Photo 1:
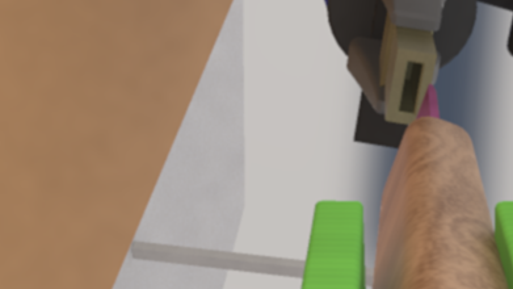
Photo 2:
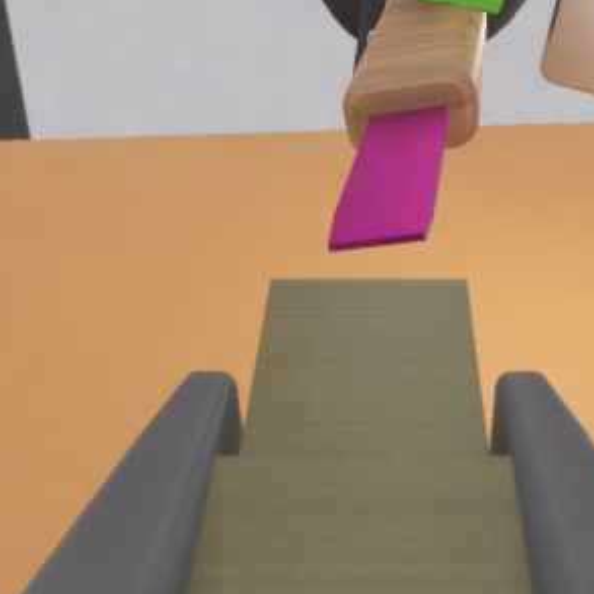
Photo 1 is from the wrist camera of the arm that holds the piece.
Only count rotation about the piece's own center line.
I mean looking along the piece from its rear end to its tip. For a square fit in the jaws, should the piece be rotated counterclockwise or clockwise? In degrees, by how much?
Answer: 21 deg counterclockwise

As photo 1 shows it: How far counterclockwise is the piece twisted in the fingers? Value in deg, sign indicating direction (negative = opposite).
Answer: -21

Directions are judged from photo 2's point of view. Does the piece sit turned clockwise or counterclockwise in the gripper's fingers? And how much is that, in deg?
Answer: 21 deg counterclockwise

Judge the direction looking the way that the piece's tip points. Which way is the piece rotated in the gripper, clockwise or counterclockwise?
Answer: Clockwise

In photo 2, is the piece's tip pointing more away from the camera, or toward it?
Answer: Toward

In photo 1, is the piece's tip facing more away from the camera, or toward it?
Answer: Away
